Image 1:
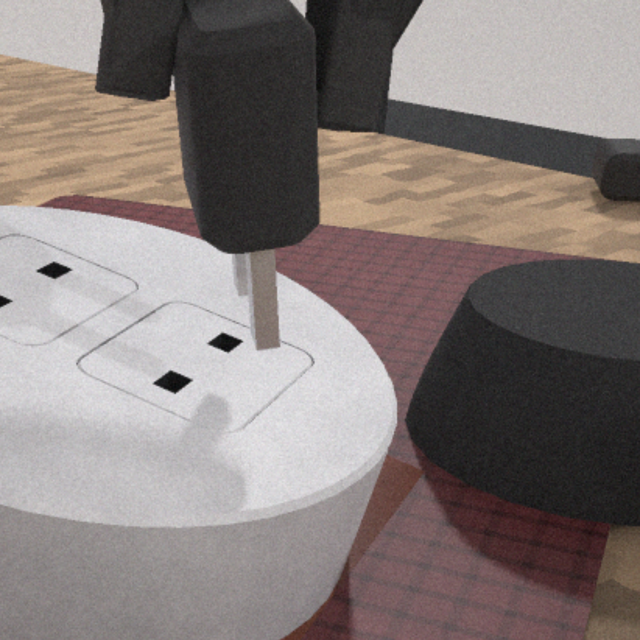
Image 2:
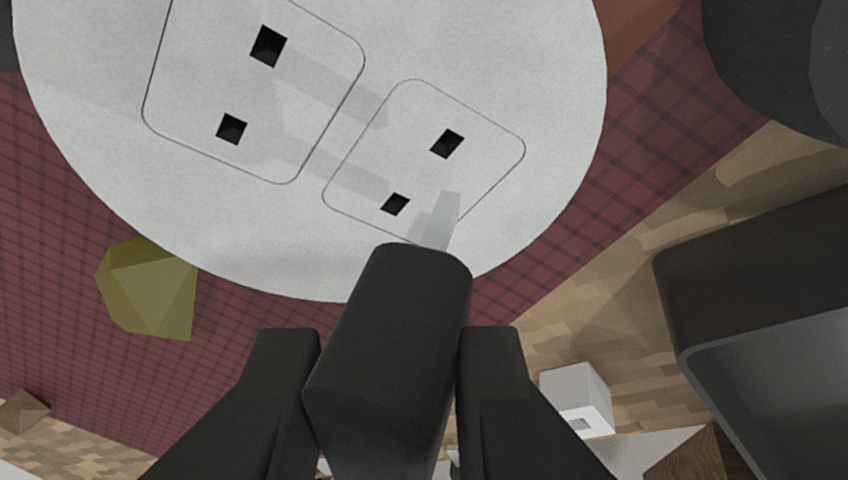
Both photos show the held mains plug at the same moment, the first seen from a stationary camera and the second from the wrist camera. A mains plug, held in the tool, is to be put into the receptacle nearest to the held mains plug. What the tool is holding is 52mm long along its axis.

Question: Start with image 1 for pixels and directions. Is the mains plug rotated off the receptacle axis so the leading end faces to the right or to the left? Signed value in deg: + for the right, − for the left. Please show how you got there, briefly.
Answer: Leading end at (255, 315)
50 mm back along its center line: (235, 13)
If it were straight, that would be at (335, 16)
The difference has a component of 97.5 px to the left
At about 6.6 px/mm, that's 97.5 / 6.6 = 14.8 mm
Its tail end leans asin(14.8 / 50) = 17° that way, so its leading end points to the right
Final answer: 17
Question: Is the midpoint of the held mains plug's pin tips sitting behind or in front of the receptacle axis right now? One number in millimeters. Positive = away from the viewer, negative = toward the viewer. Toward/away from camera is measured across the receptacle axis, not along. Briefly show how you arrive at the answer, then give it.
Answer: Image 1: leading end at (255, 315), receptacle at (200, 361)
Image 2: leading end at (449, 237), receptacle at (419, 176)
Let g be the gap along the axis, d the offset away from image 1's camera, and s the offset to the right in image 1
s ≈ 7.9 mm
In image 1 it looks 10.2 mm out along the axis: 0.89 g + 0.46 d - 0.01 s = 10.2
In image 2 it looks 13.8 mm out along the axis: 0.66 g - 0.73 d + 0.18 s = 13.8
Solving: g = 13.8 mm, d = -4.4 mm
Final answer: -4.4
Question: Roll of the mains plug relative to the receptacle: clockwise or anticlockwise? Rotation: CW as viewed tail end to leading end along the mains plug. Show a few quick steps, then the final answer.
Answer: Across its leading end, its midline runs from (244, 316) to (266, 313)
Matched to the receptacle, that would run from (245, 313) to (265, 316)
So it's rolled about 34° anticlockwise
Final answer: anticlockwise
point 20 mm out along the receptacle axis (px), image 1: (223, 263)
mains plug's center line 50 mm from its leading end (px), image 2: (368, 457)
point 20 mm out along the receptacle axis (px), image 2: (419, 240)
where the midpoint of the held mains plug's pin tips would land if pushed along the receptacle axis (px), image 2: (446, 195)
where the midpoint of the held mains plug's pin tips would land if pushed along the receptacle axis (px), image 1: (238, 382)
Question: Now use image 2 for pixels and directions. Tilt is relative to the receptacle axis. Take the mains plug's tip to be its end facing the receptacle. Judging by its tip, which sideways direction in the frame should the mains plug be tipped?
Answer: Left
